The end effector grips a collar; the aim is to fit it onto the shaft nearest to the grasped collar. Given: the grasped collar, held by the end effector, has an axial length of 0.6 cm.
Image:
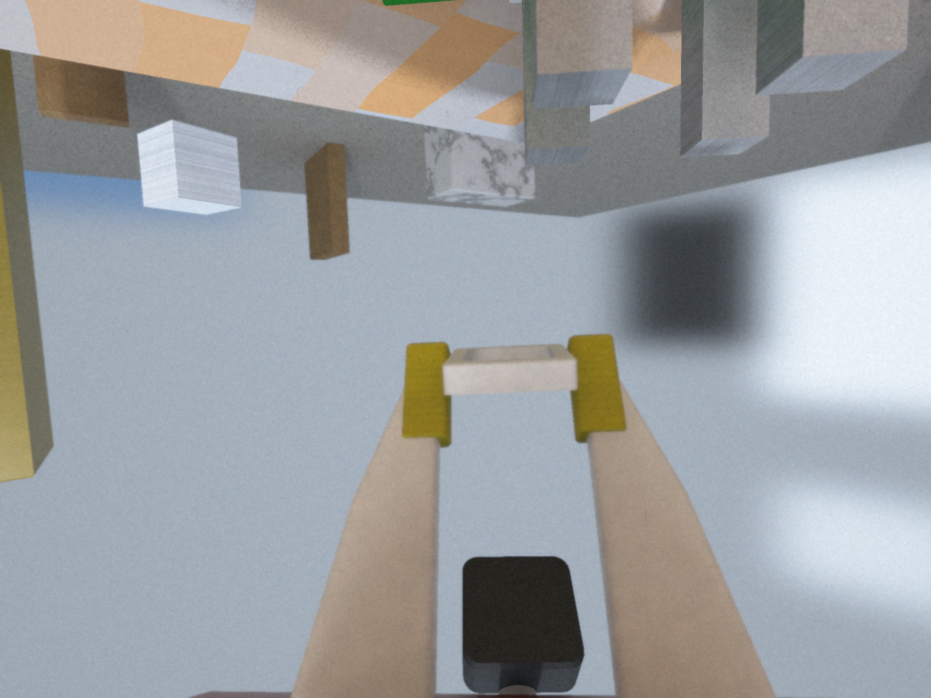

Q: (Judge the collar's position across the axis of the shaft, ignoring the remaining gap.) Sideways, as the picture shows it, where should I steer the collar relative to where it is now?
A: Further right

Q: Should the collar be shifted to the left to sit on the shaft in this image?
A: No

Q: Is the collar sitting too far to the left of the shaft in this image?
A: Yes

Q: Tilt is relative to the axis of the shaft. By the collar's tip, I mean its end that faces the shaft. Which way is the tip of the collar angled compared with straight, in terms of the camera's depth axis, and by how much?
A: Toward the camera, 2°

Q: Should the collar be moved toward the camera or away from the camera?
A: away from the camera

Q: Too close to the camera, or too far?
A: Too close.
